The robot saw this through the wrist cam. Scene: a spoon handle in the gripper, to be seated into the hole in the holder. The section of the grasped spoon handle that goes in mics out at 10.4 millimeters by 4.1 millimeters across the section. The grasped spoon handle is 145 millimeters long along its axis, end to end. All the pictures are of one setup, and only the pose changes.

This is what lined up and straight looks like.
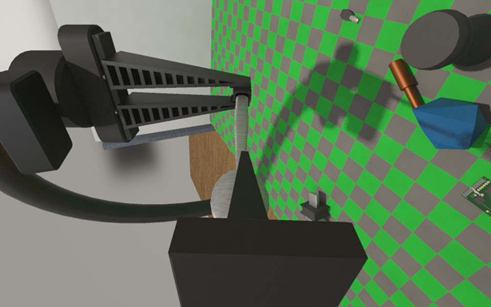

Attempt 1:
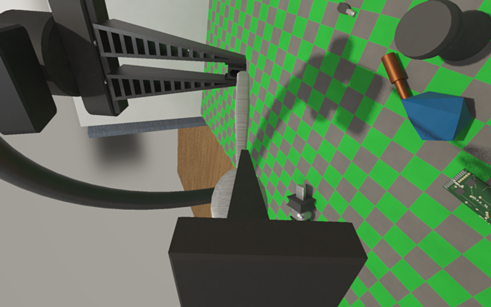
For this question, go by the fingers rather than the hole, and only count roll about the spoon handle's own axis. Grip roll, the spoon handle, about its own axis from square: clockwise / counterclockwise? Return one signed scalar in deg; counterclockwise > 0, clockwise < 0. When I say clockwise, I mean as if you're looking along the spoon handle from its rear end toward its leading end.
0
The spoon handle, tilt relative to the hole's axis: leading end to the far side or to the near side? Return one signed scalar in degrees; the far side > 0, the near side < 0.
-12
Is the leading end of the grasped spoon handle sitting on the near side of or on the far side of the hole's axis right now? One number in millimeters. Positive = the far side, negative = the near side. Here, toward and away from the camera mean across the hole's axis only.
-5.1
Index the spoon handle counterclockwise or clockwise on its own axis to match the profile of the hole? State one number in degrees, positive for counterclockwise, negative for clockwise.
-4
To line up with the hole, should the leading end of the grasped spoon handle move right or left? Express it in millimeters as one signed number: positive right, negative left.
-5.9

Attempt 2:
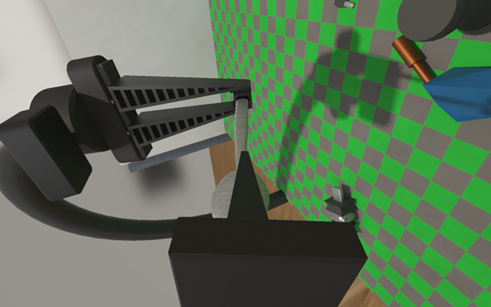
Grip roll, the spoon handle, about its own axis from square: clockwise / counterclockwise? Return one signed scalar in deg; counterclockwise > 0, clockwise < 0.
9
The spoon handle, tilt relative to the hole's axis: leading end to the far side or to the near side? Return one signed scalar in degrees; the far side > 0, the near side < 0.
0
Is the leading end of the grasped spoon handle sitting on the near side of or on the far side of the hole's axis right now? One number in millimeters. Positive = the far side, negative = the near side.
0.0
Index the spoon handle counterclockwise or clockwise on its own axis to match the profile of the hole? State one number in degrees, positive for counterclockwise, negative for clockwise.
0
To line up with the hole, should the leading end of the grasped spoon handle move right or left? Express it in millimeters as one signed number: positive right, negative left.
0.8

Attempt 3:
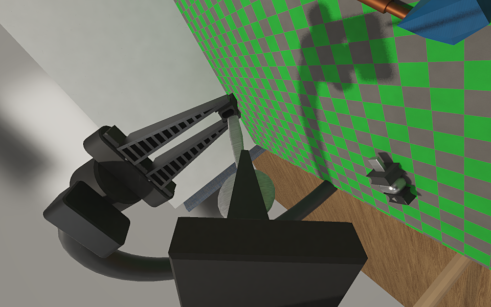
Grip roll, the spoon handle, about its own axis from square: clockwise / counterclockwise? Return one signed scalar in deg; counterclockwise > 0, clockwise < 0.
18
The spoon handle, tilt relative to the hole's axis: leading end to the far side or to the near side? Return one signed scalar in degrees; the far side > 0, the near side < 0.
6
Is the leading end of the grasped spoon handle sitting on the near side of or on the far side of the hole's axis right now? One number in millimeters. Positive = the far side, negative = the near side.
0.7
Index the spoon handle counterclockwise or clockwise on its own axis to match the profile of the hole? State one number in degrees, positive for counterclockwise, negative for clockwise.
14
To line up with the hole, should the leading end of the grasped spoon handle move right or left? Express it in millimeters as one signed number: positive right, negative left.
-4.6

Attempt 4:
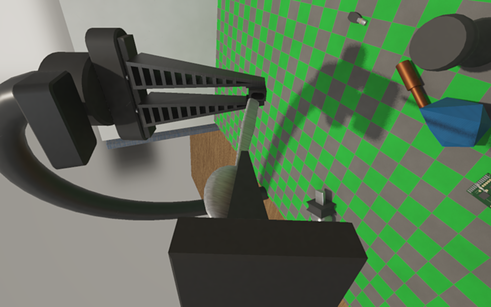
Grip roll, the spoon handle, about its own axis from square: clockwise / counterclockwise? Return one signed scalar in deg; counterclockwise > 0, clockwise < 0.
-21
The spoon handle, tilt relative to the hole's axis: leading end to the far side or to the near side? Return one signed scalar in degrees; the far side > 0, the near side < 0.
3
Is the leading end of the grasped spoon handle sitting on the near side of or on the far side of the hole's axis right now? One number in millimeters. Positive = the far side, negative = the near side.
-0.8
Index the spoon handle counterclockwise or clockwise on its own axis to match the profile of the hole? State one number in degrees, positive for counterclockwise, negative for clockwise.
21
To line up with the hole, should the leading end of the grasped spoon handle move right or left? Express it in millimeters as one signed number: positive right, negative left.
3.9

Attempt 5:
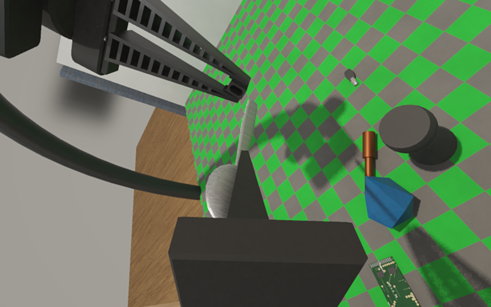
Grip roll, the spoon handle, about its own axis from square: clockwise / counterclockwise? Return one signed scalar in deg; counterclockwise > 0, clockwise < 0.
-27
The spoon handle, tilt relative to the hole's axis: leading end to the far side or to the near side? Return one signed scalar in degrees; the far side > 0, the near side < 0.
0
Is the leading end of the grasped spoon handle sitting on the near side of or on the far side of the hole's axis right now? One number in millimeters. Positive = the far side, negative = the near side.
4.9
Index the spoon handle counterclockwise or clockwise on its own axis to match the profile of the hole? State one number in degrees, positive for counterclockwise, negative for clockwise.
0
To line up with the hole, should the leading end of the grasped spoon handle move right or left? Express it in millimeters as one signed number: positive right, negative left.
-18.1

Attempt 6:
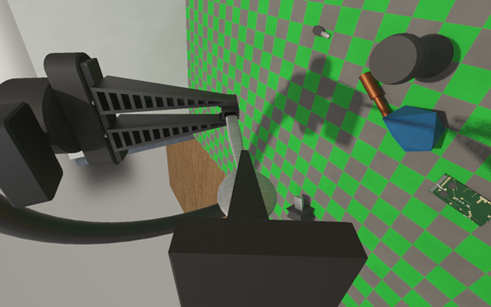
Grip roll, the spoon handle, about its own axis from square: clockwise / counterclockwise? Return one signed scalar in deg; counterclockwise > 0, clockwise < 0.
6
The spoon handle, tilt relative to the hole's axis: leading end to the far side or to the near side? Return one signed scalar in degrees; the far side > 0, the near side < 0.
9
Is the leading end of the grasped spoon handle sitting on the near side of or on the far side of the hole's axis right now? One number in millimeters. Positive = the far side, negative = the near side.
-0.1
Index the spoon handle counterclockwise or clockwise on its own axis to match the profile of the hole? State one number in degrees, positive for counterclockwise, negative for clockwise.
-6
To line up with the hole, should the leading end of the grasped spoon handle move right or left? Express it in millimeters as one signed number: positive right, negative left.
-0.3

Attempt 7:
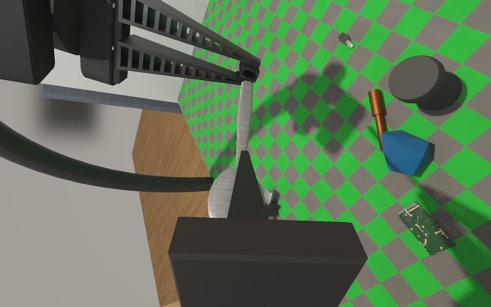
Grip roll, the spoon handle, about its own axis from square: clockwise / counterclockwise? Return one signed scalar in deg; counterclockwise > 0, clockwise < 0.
-8
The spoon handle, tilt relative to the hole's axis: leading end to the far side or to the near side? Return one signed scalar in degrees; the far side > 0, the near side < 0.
-6
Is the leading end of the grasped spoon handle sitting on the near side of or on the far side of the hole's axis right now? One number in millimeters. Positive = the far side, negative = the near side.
0.8
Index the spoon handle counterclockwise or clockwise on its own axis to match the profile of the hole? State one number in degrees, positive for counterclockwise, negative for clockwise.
-11
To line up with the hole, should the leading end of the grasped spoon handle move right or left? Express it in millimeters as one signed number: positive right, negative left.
2.4
